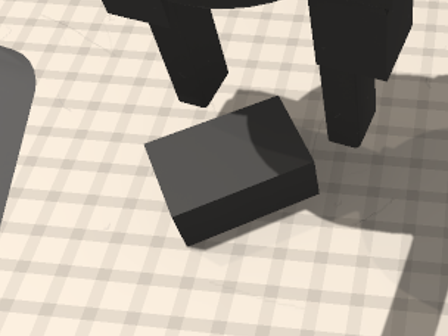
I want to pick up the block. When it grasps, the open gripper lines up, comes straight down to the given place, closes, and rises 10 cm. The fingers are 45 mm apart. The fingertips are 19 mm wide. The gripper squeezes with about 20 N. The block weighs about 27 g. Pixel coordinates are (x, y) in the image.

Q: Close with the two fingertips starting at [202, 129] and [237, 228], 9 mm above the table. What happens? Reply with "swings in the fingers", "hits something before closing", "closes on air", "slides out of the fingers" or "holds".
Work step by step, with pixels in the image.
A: Way in: clear.
The fingers overlap it by 10 mm from their tips.
Width at the pads: 32 mm
Once gripped, the pads press on it head-on.
Weight: about 27 g
Center of mass: [233, 169], 5 mm horizontally from the middle of where it's gripped
The pads can hold that.
Answer: holds
